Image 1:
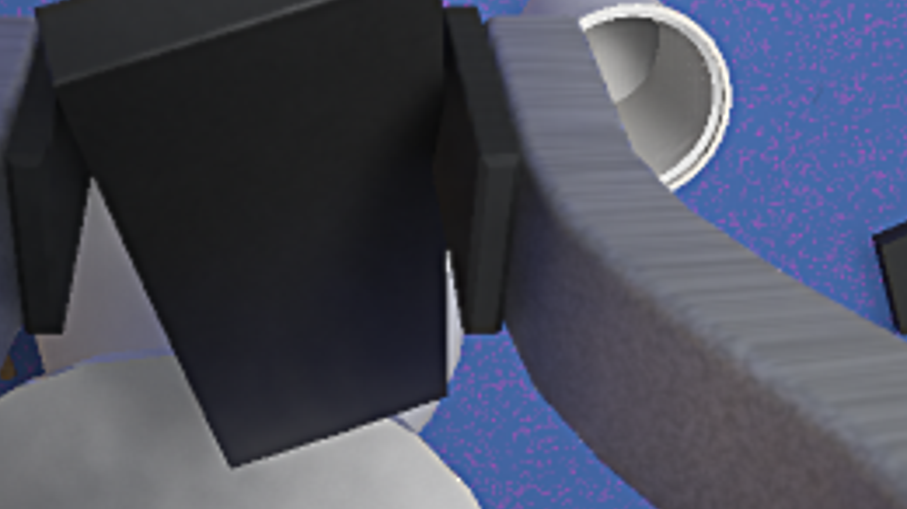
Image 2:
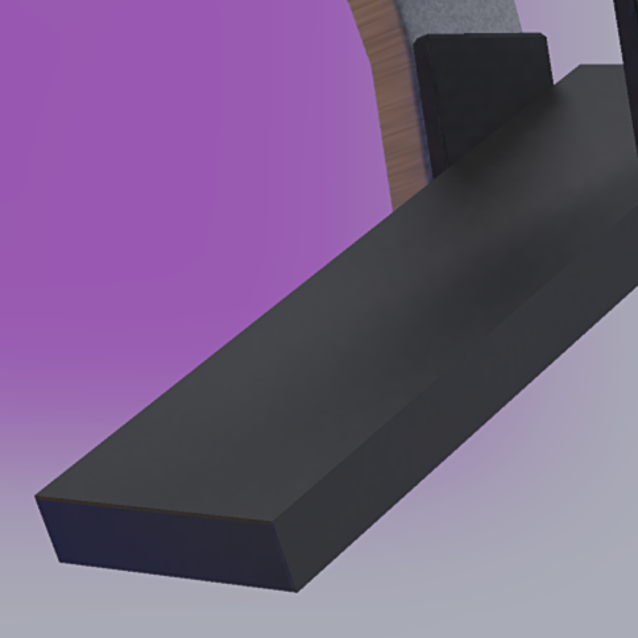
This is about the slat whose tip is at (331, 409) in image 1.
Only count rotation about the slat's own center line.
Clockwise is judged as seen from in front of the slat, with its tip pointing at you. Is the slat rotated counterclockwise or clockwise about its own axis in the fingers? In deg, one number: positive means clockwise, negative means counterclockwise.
17
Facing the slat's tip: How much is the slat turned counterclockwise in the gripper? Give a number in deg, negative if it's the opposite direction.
-17
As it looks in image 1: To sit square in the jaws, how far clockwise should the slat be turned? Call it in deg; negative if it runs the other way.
17
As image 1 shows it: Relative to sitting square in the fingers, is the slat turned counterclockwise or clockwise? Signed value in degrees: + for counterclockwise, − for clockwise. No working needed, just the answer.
17
